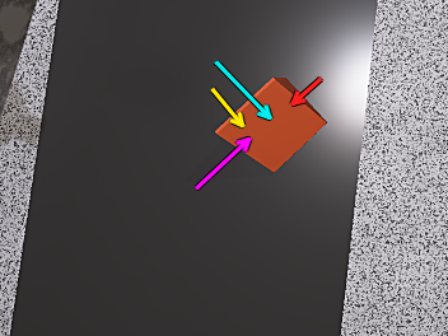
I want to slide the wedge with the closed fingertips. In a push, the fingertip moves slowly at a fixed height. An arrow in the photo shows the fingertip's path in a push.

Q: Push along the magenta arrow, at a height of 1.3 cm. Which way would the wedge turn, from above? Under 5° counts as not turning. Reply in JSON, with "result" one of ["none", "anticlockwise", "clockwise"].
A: {"result": "none"}
